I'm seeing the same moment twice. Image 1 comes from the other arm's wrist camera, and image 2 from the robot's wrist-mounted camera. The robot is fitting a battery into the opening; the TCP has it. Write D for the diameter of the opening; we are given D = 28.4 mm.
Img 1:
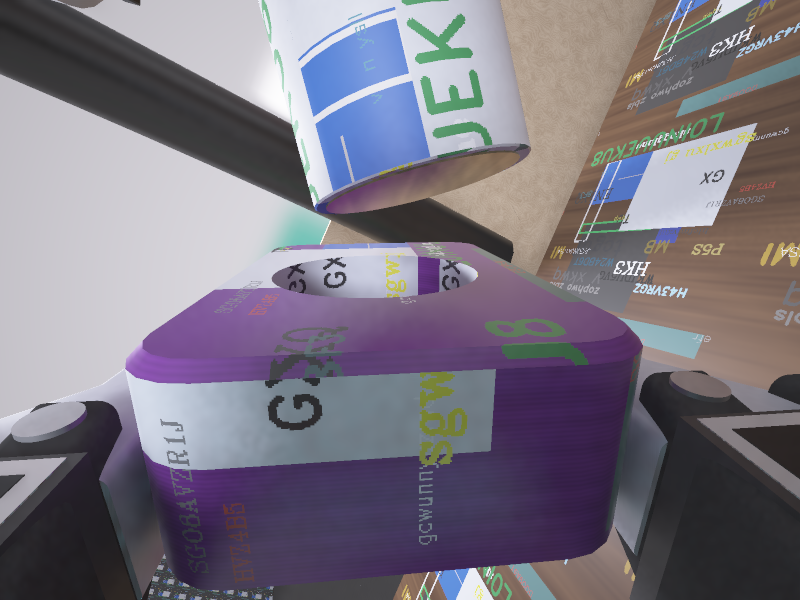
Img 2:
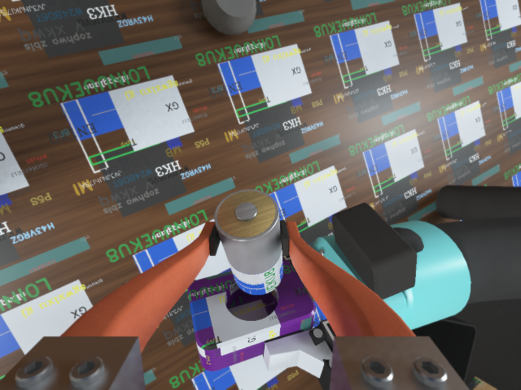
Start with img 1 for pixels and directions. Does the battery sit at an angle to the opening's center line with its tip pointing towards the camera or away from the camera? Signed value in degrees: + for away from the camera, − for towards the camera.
-9
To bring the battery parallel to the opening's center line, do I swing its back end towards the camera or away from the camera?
Towards
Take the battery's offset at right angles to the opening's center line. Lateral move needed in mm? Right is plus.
-6 mm
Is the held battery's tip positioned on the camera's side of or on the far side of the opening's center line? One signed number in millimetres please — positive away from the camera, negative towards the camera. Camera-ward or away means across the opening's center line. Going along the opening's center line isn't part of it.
-5
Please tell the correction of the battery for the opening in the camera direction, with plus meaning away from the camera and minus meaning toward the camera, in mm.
+5 mm
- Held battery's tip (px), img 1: (421,187)
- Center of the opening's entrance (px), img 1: (376,271)
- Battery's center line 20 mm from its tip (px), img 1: (379,15)
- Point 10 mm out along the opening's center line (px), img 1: (374,198)
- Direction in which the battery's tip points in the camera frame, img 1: [0.25, 0.96, 0.11]
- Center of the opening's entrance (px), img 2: (251,296)
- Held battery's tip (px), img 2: (258,271)
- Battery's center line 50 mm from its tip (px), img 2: (246,212)
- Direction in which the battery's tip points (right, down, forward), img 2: [0.09, 0.66, 0.74]
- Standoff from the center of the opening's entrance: 11 mm
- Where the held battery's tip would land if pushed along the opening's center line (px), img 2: (258,285)
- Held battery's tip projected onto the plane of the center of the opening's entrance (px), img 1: (420,279)
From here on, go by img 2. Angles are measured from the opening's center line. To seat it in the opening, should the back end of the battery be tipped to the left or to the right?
right
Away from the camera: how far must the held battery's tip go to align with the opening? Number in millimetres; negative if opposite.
-7
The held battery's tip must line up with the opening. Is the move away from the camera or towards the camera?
Towards
